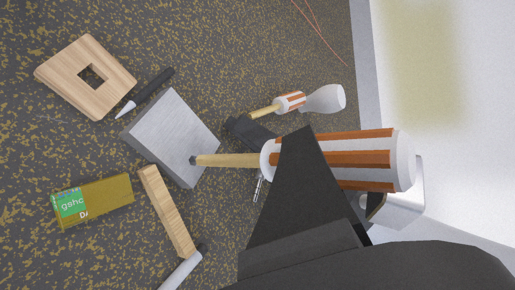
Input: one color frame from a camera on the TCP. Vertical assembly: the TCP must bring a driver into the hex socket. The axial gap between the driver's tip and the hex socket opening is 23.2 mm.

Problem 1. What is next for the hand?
Tilt the driver's tail end 3° up in the image and 2° away from the camera, pivoting on its leading end. Shift the driver 11.4 mm away from the camera. Then push it straight in.
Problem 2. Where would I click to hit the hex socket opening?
(193, 160)
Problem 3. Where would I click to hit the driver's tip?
(199, 160)
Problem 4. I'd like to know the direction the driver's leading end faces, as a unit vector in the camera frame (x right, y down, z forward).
[-0.75, 0.05, 0.66]
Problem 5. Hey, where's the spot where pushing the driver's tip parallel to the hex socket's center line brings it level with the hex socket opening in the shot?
(182, 161)
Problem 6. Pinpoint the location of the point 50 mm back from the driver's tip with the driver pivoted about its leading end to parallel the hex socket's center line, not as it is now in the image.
(249, 156)
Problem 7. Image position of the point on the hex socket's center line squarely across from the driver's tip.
(211, 159)
